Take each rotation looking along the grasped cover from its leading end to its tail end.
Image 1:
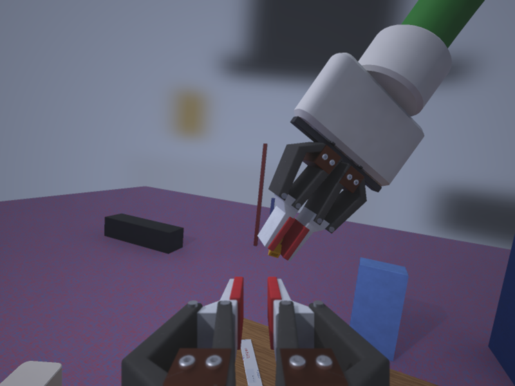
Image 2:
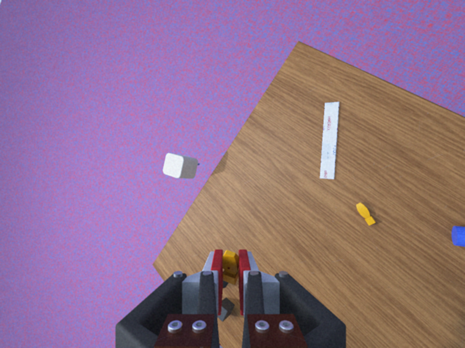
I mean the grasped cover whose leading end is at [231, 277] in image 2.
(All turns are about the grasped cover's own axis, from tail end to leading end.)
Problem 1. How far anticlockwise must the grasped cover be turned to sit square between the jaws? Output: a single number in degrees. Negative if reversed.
-23
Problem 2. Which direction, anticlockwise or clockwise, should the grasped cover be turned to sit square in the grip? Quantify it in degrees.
Clockwise, 23 degrees
